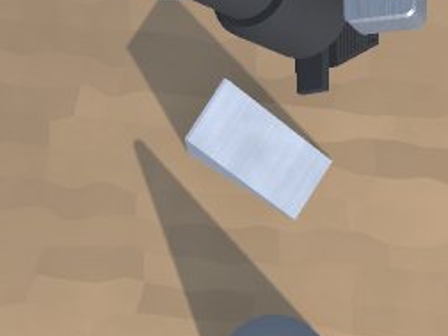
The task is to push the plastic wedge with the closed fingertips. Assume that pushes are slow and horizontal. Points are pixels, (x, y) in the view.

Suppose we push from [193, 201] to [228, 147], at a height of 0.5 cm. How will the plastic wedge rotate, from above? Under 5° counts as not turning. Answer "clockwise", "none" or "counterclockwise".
clockwise
